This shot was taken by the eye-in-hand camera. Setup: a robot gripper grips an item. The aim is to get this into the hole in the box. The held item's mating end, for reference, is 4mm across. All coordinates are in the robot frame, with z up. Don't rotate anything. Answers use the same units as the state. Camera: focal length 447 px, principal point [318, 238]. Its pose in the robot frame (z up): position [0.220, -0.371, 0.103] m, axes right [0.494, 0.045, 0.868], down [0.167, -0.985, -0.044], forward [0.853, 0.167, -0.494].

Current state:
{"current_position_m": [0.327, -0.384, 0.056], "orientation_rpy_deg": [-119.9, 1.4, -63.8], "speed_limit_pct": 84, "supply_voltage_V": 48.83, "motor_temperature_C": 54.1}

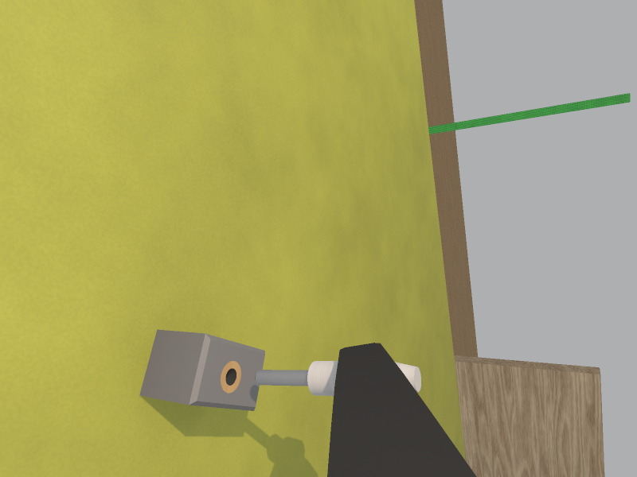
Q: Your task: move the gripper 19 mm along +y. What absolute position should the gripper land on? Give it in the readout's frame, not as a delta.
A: [0.327, -0.365, 0.056]
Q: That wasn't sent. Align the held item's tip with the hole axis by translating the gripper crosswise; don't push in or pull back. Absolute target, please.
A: [0.324, -0.384, 0.056]
